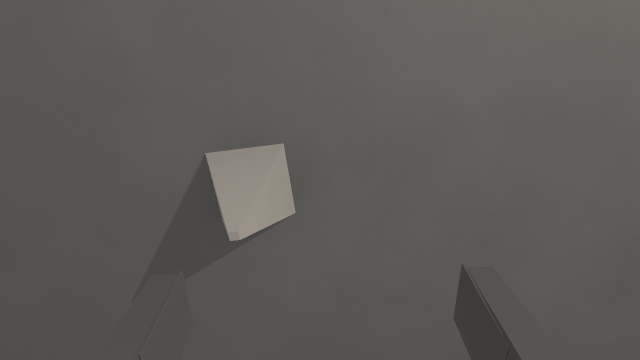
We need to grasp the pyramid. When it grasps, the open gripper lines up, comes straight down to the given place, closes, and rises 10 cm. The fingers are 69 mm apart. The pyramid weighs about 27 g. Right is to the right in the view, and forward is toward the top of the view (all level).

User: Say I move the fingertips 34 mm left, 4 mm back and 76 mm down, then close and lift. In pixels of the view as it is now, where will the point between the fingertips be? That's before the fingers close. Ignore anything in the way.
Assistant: [242, 185]

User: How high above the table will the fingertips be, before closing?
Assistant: 32 mm

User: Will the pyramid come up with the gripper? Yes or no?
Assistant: Yes

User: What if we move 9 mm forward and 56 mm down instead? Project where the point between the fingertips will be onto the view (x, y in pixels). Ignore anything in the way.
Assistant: [320, 176]

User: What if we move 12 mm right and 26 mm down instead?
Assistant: [358, 239]

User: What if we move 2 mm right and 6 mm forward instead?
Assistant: [329, 276]

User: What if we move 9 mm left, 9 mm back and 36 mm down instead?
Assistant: [296, 246]
